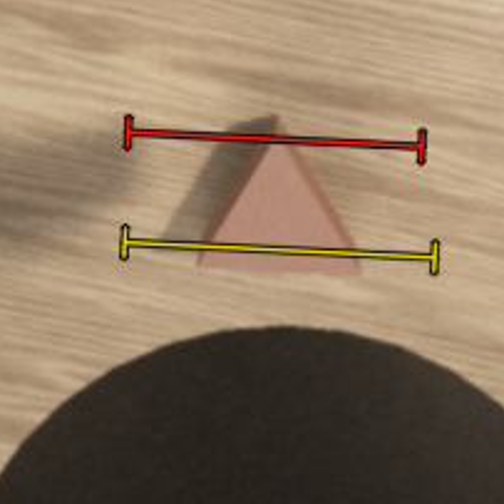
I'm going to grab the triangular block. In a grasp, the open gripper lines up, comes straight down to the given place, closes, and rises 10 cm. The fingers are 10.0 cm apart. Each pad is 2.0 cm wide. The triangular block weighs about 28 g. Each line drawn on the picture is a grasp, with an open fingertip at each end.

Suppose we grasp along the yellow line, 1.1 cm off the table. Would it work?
Yes
